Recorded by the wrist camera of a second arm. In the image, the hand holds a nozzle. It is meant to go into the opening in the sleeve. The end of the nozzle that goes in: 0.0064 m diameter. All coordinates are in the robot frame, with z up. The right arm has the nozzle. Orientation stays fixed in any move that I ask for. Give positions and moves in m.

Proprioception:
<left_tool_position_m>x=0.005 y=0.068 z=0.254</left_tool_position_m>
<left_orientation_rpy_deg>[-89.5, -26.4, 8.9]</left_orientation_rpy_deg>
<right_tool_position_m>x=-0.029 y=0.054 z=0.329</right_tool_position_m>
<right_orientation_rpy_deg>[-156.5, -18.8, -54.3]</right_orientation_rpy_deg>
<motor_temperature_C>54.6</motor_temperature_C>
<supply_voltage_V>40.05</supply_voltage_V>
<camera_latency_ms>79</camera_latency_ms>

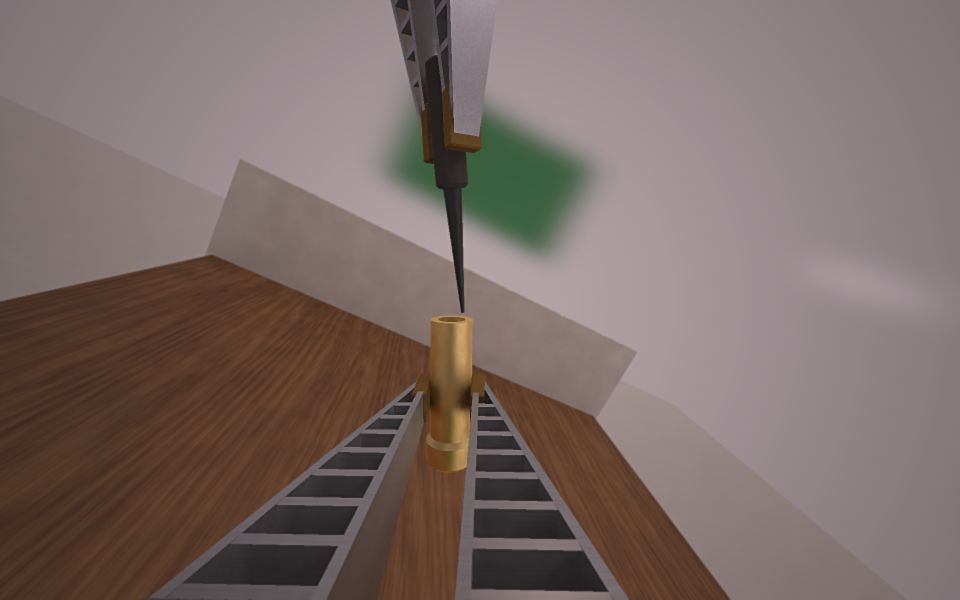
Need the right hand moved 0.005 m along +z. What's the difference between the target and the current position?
x=0.000 y=0.000 z=0.005
